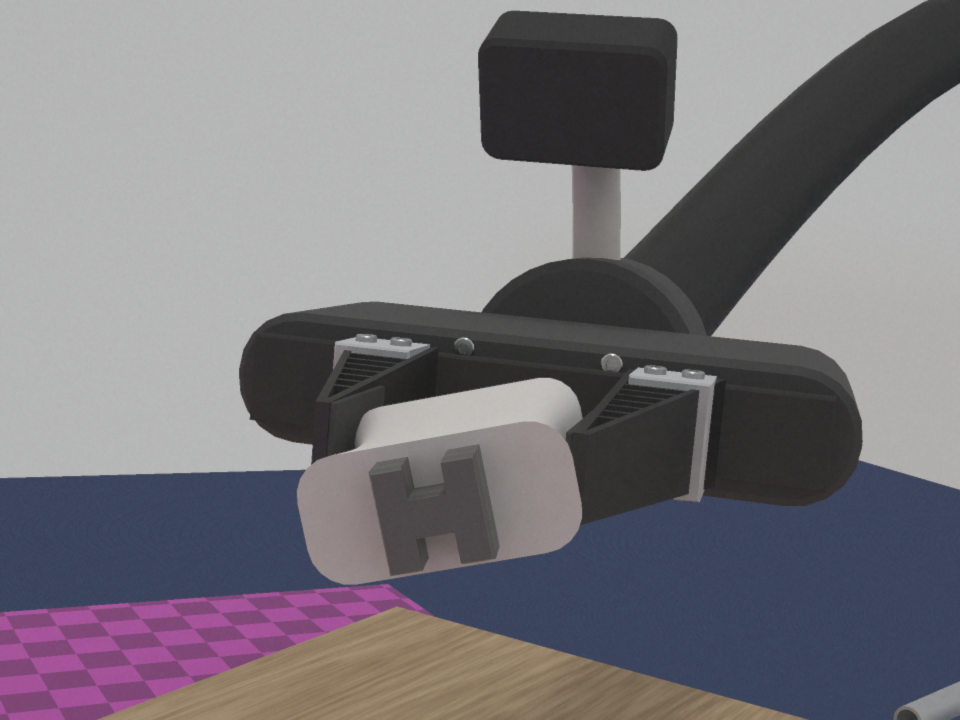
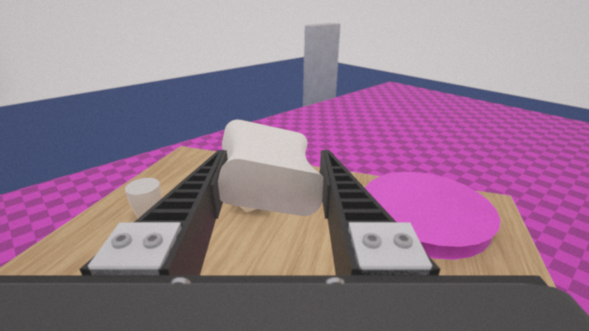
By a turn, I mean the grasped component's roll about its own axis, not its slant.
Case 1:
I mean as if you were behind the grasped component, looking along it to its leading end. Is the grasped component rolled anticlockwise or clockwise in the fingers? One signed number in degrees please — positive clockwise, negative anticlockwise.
16
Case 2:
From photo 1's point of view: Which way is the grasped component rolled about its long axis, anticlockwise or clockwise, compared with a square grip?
Anticlockwise
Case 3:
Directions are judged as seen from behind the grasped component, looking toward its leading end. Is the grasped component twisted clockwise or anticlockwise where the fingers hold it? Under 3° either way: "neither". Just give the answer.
Clockwise
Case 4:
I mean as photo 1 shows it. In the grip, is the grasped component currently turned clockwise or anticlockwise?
Anticlockwise
